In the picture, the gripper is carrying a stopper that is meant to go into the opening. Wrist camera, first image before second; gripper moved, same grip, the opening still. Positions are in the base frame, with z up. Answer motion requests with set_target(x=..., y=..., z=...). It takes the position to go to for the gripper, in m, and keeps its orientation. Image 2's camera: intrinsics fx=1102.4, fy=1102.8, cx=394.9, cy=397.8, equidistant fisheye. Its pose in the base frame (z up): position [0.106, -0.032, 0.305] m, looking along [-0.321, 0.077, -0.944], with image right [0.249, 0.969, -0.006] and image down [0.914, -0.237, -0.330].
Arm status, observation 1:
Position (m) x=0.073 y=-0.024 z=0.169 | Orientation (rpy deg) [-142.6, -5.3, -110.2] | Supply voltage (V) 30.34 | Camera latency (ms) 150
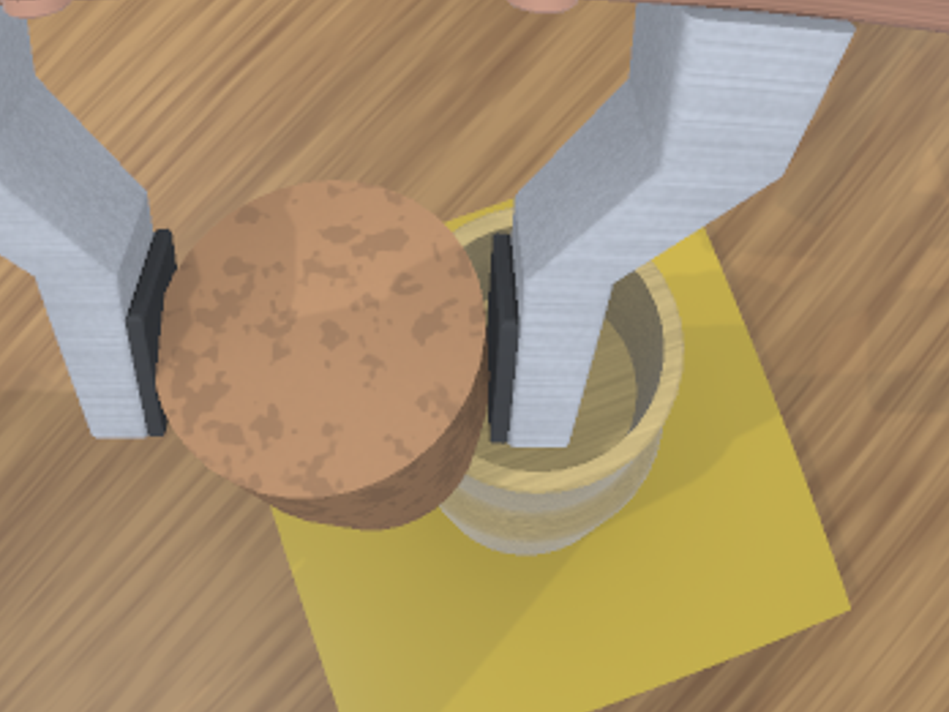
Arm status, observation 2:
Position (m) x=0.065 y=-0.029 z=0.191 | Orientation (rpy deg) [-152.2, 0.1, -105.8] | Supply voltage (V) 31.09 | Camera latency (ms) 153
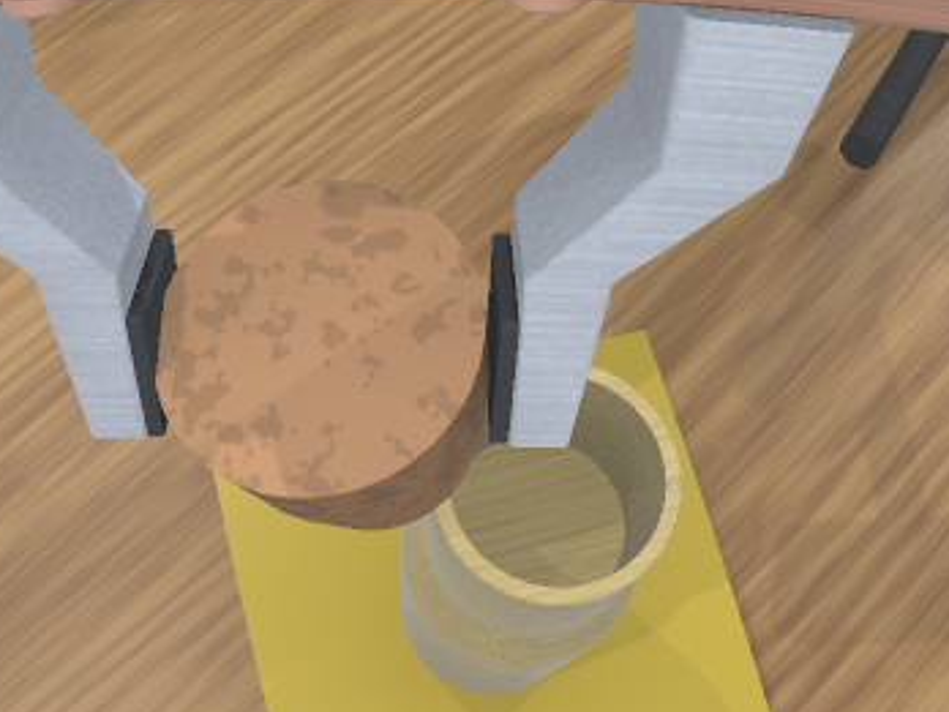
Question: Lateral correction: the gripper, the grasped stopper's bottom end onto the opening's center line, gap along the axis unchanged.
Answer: set_target(x=0.072, y=-0.003, z=0.191)
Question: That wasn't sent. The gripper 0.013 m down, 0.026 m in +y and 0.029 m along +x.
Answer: set_target(x=0.094, y=-0.003, z=0.178)
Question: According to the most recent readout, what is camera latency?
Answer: 153 ms
